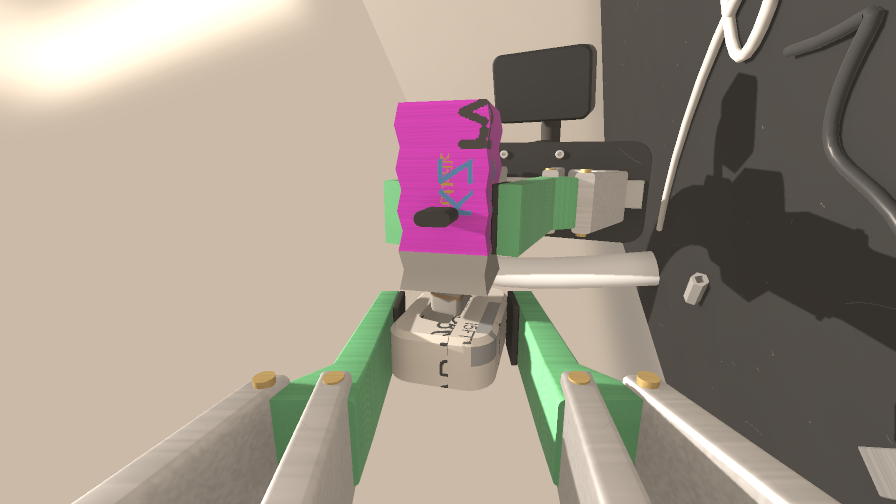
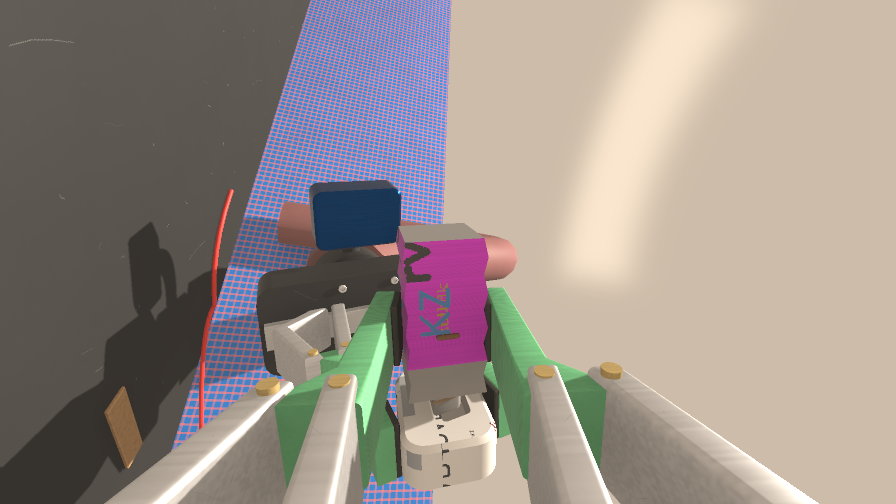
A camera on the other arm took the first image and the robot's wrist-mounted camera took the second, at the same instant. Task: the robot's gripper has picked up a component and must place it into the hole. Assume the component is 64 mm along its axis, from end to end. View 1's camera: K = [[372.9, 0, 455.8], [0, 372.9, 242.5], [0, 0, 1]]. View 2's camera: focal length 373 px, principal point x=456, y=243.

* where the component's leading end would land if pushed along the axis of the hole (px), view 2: x=441, y=397
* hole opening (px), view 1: x=443, y=305
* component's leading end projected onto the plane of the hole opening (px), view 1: x=454, y=306
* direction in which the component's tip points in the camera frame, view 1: [0.00, 0.98, 0.22]
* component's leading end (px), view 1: x=454, y=300
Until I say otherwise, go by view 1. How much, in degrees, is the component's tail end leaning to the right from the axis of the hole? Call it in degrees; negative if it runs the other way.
0
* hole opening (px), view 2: x=450, y=395
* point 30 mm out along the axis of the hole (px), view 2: x=449, y=326
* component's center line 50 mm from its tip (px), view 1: x=453, y=154
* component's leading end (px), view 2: x=441, y=391
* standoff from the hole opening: 2.5 mm
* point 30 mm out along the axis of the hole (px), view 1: x=443, y=222
